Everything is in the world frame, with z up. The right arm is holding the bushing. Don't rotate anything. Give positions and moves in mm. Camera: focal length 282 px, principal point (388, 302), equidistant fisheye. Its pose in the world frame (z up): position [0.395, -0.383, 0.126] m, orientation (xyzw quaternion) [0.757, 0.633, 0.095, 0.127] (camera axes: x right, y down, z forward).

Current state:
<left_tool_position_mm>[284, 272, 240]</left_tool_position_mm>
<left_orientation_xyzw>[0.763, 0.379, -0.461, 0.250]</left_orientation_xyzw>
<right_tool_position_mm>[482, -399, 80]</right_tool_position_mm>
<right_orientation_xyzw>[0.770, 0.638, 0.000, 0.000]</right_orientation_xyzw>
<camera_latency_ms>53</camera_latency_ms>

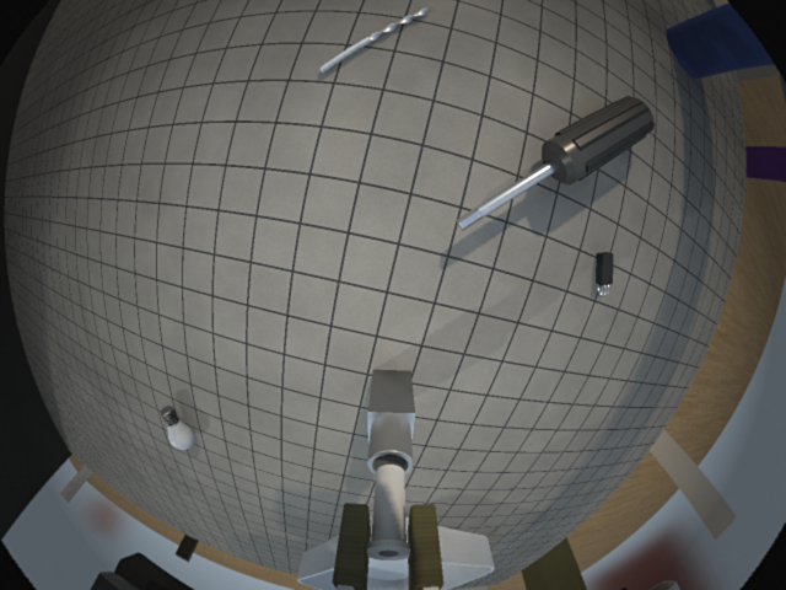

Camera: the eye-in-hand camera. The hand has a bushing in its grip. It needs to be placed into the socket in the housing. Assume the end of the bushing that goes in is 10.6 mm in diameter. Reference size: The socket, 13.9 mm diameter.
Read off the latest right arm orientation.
[0.770, 0.638, 0.000, 0.000]

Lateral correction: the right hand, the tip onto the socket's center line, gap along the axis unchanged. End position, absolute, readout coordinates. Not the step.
[482, -399, 80]
